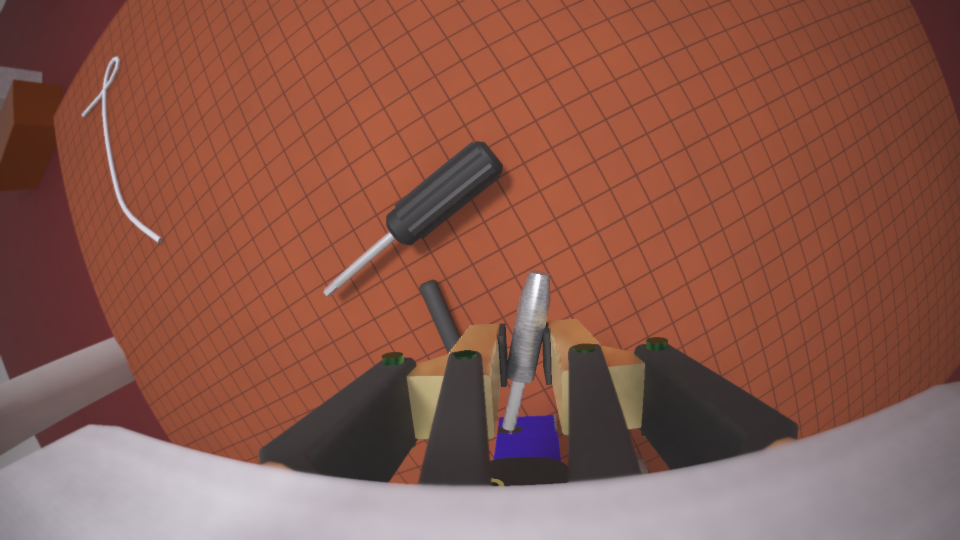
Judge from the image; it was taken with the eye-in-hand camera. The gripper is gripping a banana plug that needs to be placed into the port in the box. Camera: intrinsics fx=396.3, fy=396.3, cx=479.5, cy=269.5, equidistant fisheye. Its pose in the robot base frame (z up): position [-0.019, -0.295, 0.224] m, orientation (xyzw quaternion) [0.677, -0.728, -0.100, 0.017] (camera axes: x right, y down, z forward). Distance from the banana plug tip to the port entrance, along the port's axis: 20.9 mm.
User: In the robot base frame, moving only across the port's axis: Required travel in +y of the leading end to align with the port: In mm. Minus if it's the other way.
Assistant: 6
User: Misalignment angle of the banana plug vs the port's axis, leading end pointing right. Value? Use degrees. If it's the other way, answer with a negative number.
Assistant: -13
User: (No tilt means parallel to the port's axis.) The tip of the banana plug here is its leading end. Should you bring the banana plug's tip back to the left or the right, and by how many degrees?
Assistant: The right, 13°
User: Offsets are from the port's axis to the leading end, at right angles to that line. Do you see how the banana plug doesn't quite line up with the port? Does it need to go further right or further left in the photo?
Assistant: It needs to go further left.
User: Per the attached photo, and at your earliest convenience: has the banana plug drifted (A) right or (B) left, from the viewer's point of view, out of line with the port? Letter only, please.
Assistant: A
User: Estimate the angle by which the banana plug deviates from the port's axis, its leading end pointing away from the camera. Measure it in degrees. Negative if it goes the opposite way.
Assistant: 1
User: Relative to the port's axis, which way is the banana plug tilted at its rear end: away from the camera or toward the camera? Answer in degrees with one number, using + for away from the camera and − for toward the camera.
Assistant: -1
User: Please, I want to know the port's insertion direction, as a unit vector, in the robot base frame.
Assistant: [-1.00, 0.00, 0.00]
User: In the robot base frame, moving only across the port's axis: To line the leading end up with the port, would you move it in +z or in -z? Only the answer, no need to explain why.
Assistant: +z
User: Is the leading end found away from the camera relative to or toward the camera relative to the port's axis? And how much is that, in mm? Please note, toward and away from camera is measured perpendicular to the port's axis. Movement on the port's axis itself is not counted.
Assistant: 2 mm away
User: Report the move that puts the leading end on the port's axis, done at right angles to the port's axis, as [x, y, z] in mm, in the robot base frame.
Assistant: [0.0, 6.2, 3.2]
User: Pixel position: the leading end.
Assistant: (508, 428)
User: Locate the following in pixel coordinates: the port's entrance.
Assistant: (491, 486)
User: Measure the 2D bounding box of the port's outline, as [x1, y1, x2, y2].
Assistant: [484, 481, 499, 491]
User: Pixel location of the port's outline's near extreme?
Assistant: (491, 491)
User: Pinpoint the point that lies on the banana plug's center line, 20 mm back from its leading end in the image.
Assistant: (520, 370)
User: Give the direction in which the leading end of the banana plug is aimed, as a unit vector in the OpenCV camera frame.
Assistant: [-0.15, 0.97, 0.18]
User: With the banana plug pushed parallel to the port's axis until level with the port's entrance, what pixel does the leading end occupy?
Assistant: (511, 480)
